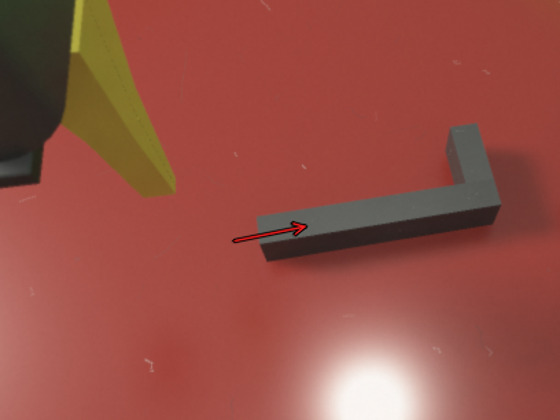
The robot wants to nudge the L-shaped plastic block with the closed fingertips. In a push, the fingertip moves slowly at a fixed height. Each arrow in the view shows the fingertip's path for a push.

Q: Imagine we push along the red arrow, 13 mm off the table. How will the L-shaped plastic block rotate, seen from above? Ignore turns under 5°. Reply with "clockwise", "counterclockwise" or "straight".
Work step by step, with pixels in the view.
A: The push goes from (234, 240) to (304, 226).
In the view, it goes mostly right.
The center of mass is at (399, 207).
The push's line passes through the center of mass.
Pushing right, through the center of mass, slides it with almost no turn.
Answer: straight
